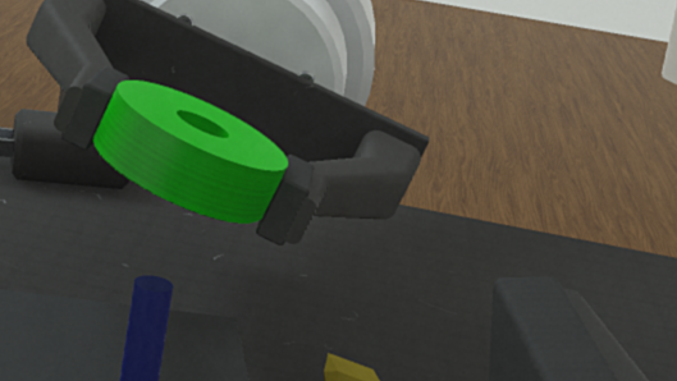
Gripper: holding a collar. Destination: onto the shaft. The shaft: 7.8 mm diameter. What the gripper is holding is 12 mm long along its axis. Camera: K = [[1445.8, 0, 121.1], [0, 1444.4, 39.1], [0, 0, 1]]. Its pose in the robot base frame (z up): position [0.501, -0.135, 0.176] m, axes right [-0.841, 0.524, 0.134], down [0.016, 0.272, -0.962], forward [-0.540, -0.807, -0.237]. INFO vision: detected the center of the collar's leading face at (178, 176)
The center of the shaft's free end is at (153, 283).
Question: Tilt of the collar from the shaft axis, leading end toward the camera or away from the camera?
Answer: Toward
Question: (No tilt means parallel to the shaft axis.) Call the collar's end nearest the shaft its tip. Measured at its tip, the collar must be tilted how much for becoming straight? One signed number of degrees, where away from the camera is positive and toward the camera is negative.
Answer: +2°
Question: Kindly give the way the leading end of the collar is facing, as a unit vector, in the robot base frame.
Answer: [0.24, -0.14, -0.96]
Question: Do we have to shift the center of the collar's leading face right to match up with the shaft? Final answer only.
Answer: No
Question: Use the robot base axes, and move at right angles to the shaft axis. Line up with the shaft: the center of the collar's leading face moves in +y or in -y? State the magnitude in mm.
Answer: +y, 5.8 mm
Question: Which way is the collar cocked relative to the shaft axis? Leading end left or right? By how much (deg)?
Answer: Left, 16 degrees
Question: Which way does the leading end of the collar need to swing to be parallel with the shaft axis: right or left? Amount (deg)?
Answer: Right, 16 degrees
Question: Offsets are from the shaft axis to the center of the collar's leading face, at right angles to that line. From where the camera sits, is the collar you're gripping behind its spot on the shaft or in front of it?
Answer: Behind
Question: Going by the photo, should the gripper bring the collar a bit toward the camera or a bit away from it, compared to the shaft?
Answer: A bit toward the camera, 8.4 mm.
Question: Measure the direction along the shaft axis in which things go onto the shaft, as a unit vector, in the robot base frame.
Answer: [0.00, 0.00, -1.00]
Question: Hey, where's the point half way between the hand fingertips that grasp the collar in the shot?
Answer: (183, 164)
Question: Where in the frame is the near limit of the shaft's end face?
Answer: (152, 291)
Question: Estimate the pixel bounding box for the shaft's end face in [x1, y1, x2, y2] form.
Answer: [134, 275, 173, 291]
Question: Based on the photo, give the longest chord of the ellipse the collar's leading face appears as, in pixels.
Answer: 186 px
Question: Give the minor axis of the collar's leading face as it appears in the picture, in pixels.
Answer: 51 px
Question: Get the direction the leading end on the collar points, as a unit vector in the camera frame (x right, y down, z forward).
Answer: [-0.41, 0.89, 0.21]
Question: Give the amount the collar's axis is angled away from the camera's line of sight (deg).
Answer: 74 degrees
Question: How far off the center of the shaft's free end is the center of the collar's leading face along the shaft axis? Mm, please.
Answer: 19.9 mm
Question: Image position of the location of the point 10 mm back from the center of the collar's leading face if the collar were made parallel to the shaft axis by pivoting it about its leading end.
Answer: (185, 129)
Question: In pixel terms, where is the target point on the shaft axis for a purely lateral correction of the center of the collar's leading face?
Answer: (168, 189)
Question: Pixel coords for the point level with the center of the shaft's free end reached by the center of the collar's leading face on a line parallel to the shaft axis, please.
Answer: (163, 268)
